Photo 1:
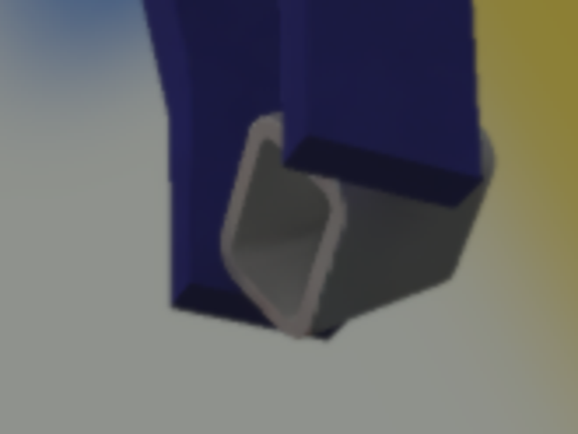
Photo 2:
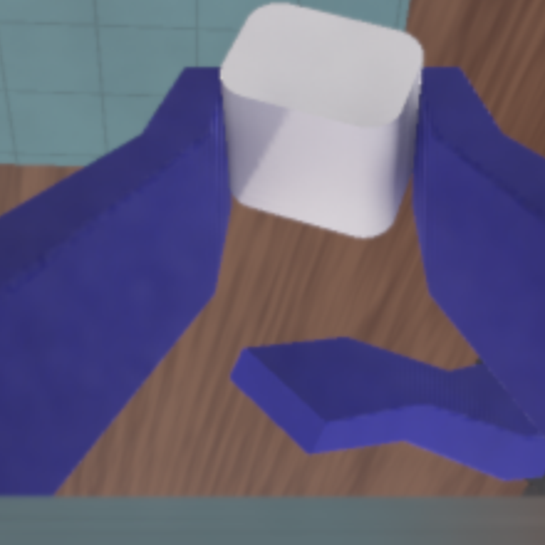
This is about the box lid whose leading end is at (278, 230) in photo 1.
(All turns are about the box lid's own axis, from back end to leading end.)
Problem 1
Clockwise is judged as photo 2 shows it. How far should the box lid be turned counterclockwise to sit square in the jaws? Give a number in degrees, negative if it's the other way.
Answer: 19
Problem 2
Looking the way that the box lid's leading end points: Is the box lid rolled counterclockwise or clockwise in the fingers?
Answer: Clockwise
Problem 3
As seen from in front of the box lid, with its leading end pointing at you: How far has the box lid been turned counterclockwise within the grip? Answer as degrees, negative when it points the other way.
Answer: 19
